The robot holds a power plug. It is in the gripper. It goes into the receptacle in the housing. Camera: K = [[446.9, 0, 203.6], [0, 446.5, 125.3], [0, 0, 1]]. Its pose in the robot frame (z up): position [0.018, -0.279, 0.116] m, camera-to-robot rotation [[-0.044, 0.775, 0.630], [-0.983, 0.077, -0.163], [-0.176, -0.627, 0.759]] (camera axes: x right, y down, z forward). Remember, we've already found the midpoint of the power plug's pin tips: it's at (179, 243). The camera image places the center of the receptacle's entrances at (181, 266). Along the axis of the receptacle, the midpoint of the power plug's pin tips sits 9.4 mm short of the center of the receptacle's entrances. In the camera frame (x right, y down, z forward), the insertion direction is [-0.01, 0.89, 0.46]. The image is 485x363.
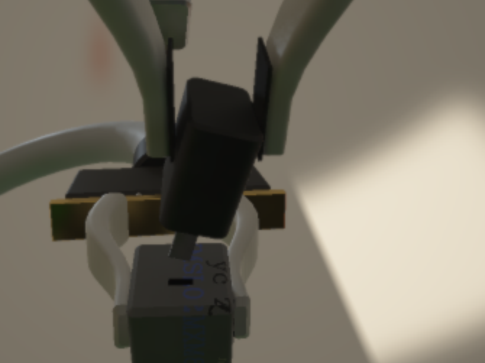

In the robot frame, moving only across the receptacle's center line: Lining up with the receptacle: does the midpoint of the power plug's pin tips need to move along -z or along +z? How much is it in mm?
0.0 mm
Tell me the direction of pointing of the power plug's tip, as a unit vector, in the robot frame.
[0.95, 0.25, -0.17]
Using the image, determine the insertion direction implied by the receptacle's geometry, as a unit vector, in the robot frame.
[0.98, 0.00, -0.21]
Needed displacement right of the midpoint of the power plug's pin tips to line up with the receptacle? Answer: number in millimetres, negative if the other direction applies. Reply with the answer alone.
+0.4
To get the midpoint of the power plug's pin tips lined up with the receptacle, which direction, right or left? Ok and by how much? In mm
0.4 mm right
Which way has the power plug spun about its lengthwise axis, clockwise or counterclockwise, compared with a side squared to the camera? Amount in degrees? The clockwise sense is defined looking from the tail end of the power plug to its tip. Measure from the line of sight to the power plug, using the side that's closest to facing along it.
11° counterclockwise
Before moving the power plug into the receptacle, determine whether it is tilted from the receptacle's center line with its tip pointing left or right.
Left
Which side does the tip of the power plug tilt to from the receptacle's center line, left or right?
Left
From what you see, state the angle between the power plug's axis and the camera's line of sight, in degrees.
49
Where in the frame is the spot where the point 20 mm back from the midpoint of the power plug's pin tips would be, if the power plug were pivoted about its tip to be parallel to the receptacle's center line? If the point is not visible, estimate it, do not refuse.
(177, 188)
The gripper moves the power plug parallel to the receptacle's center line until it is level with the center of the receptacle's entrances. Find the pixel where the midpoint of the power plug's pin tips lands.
(179, 266)
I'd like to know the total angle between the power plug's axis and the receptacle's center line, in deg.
15
